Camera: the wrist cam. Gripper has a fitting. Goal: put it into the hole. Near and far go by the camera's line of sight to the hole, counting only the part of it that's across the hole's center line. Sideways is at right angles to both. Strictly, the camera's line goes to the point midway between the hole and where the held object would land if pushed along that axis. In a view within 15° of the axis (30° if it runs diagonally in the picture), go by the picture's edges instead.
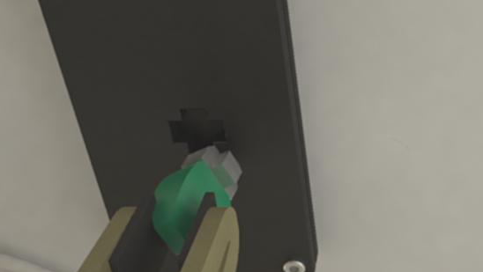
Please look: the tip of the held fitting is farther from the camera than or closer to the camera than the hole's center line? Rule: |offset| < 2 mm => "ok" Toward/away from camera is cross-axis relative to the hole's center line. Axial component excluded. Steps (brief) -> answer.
Tip at (217, 164), hole at (197, 132)
Gap along the axis ≈ 4.3 mm
Pushed straight in, it lands at (221, 154)
Its miss has a component of 12.1 px farther from the camera
Scale that way ≈ 2.84 px/mm
Offset = 12.1 / 2.84 = 4.3 mm
=> Farther
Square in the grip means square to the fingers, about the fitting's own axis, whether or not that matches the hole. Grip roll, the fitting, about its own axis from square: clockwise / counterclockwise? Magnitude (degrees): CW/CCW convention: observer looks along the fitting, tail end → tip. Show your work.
Across its tip, its midline runs from (207, 148) to (228, 179)
Square in the fingers, that would run from (215, 147) to (220, 180)
So it's rolled about 27° counterclockwise
=> Counterclockwise, 27 deg
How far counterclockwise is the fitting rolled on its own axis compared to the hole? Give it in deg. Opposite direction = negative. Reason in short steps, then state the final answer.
Across its tip, its midline runs from (207, 148) to (228, 179)
Matched to the hole, that would run from (215, 147) to (220, 180)
So it's rolled about 25° counterclockwise
=> 25
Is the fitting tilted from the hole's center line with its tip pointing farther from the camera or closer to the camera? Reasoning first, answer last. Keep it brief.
If it were straight, the fitting would be seen about 41° from end-on
It's seen about 39° from end-on
Its tail end leans 41 - 39 = 2° closer to the camera, so its tip points farther from the camera
=> Farther
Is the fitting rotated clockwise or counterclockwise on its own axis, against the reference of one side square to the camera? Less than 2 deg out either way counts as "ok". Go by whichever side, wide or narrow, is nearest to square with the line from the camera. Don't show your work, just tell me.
Clockwise
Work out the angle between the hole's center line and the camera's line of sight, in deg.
39 deg
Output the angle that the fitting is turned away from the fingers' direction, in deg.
6 deg
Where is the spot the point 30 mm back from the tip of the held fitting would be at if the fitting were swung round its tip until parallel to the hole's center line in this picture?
(184, 243)
